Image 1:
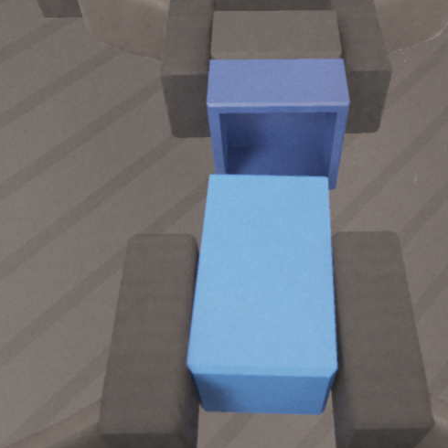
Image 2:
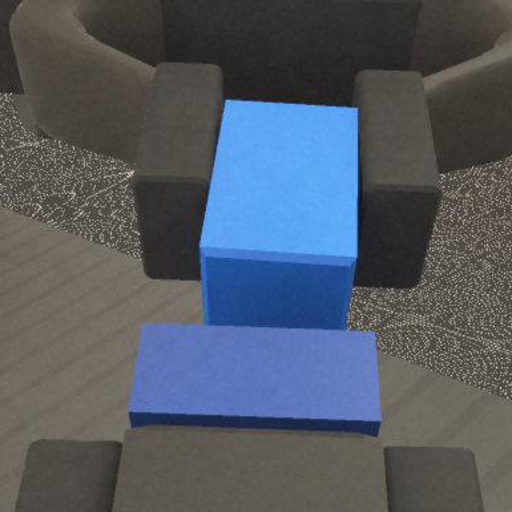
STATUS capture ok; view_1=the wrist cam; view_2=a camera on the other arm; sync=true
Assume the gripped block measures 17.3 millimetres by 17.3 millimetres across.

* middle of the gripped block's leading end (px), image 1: [268, 206]
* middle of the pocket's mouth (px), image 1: [277, 152]
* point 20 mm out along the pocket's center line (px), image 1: [280, 250]
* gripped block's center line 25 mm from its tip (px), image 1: [263, 360]
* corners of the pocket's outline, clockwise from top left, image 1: [218, 113], [337, 112], [327, 185], [226, 186]
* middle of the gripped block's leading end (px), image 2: [274, 310]
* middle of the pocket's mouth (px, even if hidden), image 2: [257, 393]
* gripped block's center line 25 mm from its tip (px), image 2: [286, 176]
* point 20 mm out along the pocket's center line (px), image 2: [262, 264]
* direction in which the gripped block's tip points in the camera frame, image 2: [-0.08, 0.80, -0.60]
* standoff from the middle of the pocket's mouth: 11.9 mm
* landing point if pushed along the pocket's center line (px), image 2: [272, 391]
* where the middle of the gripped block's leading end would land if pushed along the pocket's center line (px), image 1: [267, 150]
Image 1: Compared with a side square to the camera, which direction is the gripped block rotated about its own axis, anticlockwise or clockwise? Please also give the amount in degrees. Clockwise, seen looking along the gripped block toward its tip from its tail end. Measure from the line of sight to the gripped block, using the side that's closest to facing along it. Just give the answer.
anticlockwise, 1 degree
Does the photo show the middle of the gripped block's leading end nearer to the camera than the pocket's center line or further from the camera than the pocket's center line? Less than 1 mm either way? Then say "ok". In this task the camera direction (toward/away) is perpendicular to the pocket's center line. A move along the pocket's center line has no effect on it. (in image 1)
ok
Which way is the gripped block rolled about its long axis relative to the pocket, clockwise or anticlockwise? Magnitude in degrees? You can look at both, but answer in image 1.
0 degrees
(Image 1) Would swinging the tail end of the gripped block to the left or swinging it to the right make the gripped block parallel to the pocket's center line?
right
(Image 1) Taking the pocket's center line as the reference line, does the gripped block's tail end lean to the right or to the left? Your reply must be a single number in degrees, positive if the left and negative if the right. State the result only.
3
